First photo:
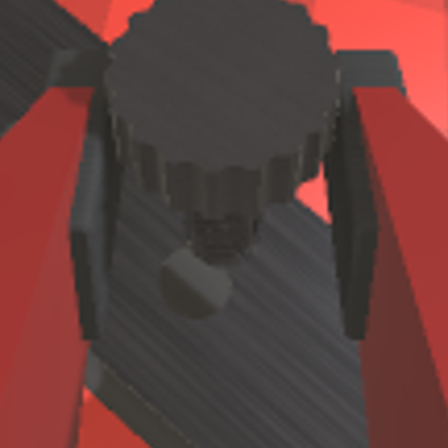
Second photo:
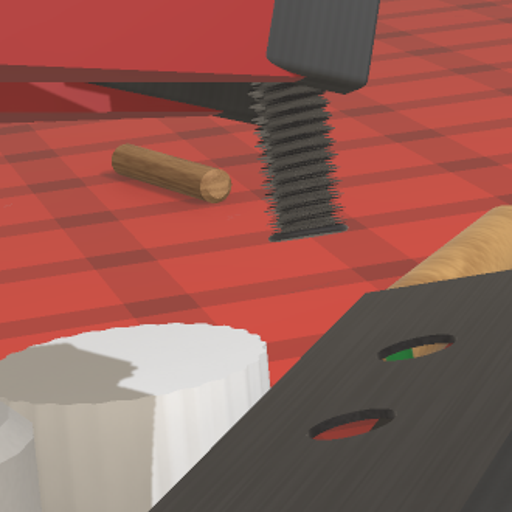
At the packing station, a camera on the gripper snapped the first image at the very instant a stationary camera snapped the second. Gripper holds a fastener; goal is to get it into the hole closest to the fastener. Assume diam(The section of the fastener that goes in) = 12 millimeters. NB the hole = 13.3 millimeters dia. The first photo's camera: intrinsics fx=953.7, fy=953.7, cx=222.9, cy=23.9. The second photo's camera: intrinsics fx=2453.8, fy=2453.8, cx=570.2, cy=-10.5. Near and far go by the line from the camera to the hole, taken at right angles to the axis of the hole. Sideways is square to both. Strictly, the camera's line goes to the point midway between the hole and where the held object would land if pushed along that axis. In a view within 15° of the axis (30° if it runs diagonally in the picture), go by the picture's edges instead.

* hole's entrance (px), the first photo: (195, 281)
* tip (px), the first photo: (223, 234)
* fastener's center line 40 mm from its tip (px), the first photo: (223, 85)
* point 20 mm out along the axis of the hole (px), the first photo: (213, 247)
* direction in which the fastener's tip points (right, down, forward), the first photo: [0.00, 0.63, 0.78]
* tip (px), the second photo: (308, 236)
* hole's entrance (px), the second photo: (351, 423)
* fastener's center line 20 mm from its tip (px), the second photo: (289, 99)
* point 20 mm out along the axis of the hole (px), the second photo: (322, 291)
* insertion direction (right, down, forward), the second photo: [0.20, 0.97, 0.10]
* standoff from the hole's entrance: 28.3 mm
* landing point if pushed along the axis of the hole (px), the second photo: (349, 425)
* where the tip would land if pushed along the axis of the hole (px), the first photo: (196, 284)

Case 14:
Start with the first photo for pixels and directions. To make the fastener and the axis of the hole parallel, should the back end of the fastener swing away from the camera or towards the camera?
towards

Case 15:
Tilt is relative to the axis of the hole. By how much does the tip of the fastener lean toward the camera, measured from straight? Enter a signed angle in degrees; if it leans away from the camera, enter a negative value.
3°

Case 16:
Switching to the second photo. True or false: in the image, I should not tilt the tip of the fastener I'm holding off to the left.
True
